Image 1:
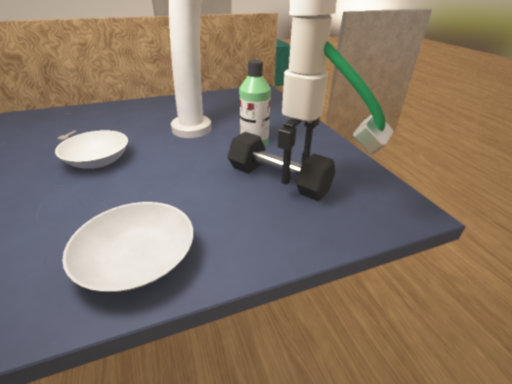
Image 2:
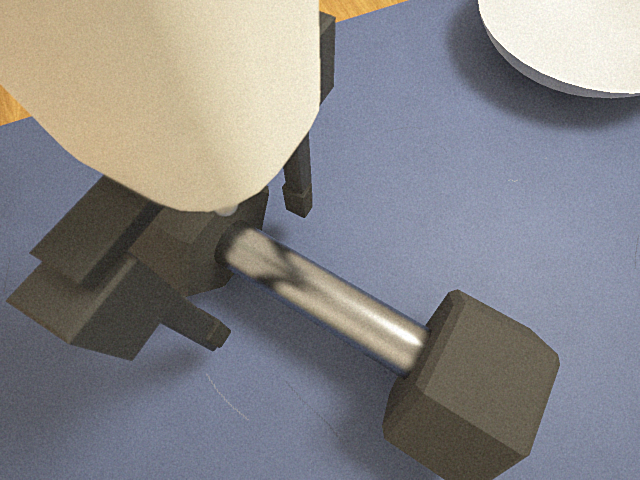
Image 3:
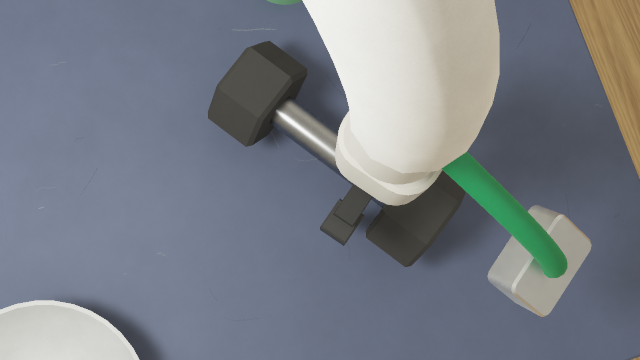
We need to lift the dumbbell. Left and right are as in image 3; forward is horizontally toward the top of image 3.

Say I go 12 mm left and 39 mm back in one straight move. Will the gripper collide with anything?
Yes.
